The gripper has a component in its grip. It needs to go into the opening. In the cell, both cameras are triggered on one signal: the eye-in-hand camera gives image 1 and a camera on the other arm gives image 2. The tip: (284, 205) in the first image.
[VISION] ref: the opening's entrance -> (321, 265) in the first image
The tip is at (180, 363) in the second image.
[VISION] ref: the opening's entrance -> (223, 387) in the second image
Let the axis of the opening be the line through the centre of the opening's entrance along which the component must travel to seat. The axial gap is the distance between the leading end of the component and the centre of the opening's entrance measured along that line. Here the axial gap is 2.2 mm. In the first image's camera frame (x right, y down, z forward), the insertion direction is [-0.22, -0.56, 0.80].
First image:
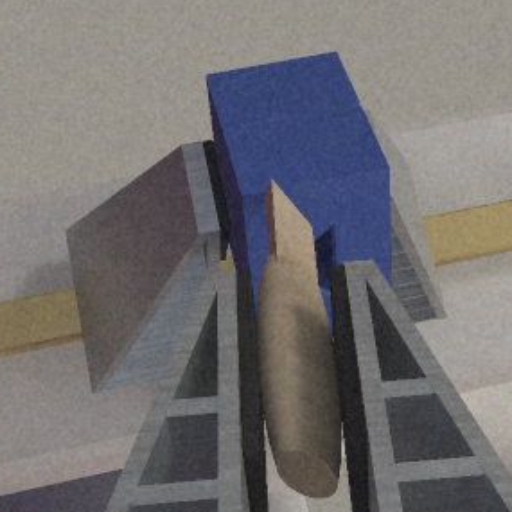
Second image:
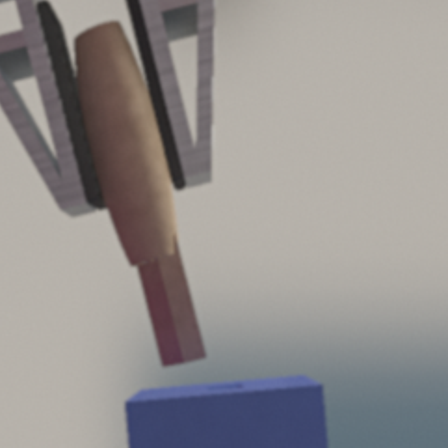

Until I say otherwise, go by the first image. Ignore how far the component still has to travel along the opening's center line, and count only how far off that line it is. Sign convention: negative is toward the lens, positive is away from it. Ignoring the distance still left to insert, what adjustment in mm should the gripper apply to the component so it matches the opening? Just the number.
12.4
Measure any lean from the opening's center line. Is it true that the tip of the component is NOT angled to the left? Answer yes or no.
yes
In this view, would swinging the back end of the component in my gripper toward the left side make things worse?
Yes
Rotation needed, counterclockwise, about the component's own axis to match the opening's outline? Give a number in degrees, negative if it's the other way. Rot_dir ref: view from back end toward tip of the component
-28
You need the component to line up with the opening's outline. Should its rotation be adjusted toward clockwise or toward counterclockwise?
It should be adjusted toward clockwise.
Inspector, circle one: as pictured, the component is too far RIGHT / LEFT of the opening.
Left
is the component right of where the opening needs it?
no
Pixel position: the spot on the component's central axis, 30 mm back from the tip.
(303, 436)
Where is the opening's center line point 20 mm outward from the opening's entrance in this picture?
(368, 398)
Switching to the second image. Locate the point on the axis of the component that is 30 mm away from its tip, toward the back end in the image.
(106, 71)
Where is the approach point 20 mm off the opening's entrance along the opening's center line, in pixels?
(204, 169)
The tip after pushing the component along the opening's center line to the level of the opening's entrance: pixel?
(182, 385)
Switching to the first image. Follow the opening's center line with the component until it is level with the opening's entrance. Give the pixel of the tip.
(280, 192)
